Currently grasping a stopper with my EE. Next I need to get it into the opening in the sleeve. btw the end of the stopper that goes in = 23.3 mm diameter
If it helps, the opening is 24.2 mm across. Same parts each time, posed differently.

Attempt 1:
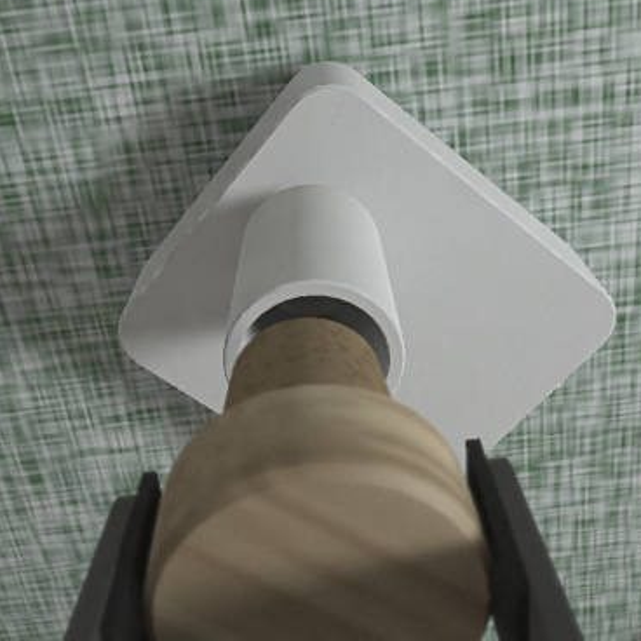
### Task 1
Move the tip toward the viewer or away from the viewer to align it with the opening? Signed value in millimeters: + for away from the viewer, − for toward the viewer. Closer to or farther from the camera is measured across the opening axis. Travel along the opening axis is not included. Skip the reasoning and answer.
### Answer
6.8
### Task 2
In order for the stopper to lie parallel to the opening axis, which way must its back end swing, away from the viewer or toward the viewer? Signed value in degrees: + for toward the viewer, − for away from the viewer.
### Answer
-0.8
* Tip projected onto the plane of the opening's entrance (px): [305, 325]

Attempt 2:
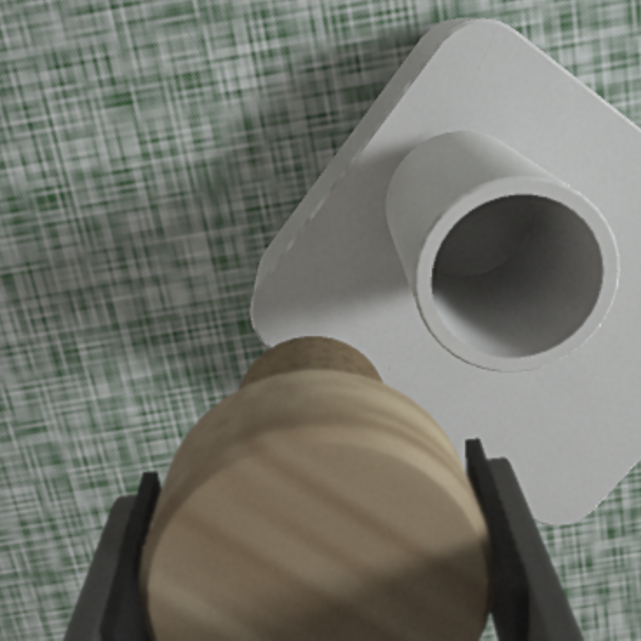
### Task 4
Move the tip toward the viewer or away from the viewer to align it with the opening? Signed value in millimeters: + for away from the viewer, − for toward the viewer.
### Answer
-6.9
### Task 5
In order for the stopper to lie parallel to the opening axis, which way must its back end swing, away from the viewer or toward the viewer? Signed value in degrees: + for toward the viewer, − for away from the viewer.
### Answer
-1.4
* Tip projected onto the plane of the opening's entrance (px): [312, 387]

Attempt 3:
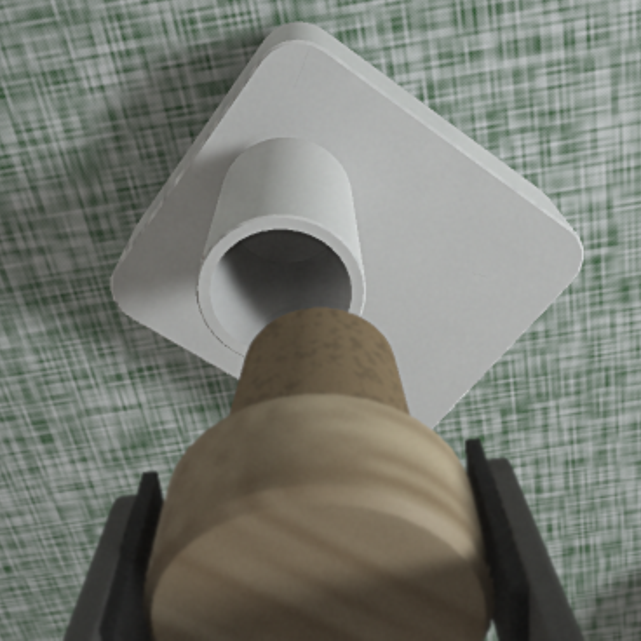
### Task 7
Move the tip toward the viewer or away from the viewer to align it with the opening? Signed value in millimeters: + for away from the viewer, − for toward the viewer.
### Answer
3.5
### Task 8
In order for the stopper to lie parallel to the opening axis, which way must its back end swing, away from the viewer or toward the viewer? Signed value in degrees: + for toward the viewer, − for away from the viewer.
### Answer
3.4
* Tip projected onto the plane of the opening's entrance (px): [317, 276]

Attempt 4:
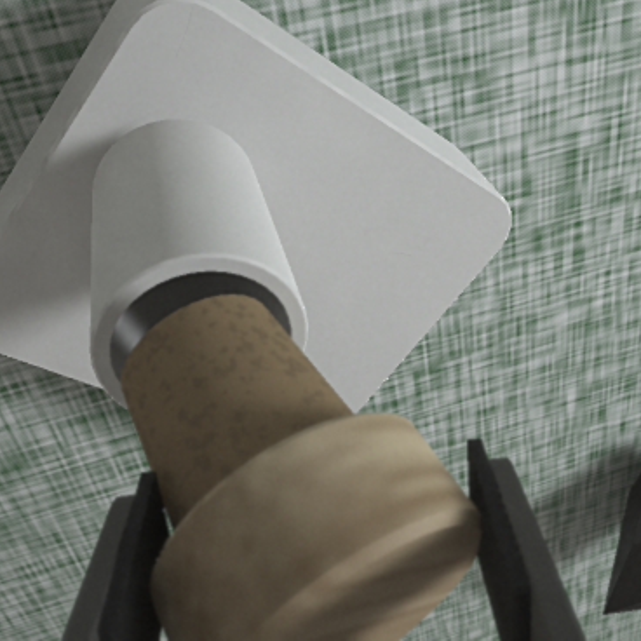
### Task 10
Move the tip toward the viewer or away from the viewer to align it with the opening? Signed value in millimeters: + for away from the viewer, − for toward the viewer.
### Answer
2.5
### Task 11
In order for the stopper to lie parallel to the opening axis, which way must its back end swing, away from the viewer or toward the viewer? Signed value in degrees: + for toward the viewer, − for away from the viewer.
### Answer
13.3
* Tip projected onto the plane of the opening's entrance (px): [195, 332]

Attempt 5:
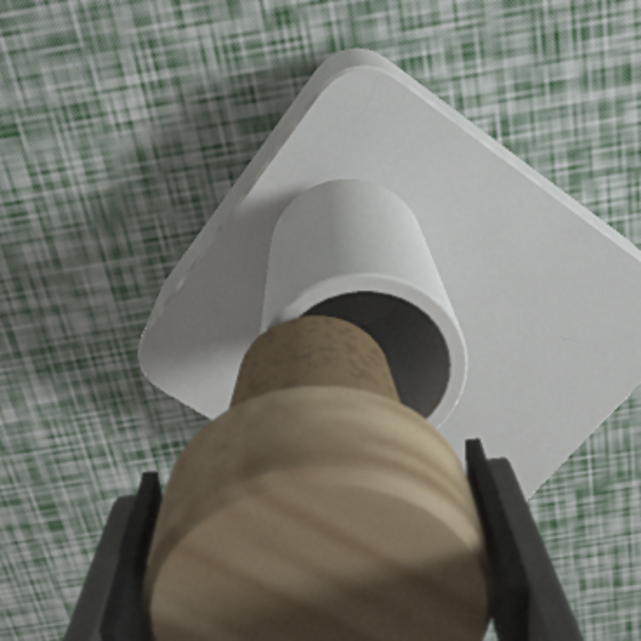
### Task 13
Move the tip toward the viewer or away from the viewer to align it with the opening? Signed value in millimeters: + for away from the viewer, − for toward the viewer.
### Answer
-0.7
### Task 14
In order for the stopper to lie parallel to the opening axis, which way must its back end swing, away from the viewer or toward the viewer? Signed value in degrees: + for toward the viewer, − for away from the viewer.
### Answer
2.7
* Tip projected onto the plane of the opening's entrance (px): [314, 379]

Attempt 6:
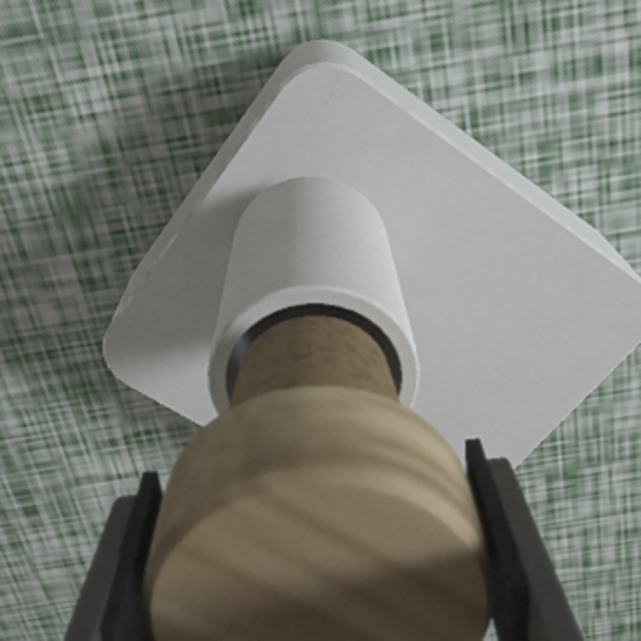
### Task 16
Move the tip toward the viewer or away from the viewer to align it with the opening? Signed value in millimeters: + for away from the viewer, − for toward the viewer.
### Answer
0.0
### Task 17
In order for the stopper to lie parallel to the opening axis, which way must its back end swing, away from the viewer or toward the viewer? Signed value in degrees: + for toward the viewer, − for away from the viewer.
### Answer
0.0
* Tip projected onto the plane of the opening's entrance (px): [314, 381]

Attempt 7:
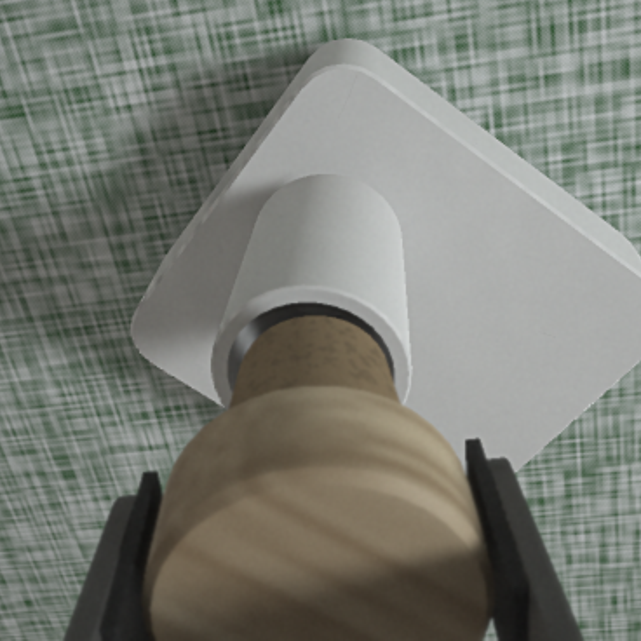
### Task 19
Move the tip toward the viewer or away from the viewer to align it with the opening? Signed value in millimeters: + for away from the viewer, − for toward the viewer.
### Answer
2.6
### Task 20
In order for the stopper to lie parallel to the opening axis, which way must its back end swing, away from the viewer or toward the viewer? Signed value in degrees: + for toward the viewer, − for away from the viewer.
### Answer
-2.3
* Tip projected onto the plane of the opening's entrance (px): [316, 360]

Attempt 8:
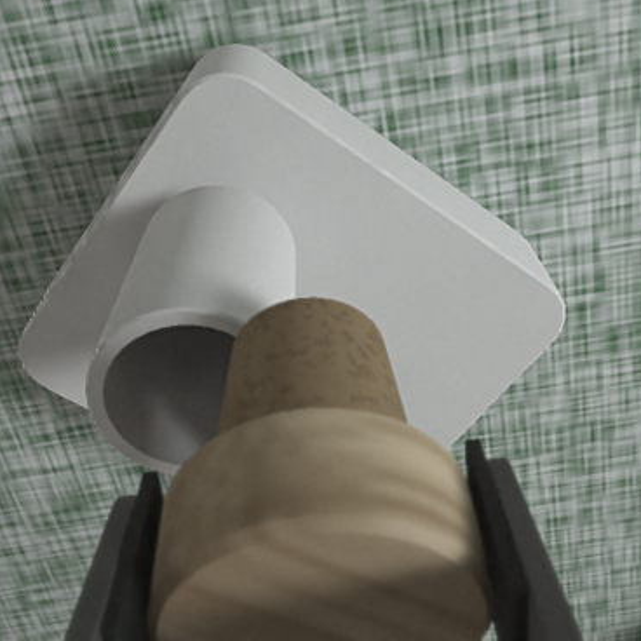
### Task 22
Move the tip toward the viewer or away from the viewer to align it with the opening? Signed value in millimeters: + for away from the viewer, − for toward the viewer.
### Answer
9.4
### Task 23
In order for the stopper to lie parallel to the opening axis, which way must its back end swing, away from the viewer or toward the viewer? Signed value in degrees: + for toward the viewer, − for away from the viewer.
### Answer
7.9
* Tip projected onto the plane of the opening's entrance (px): [308, 351]
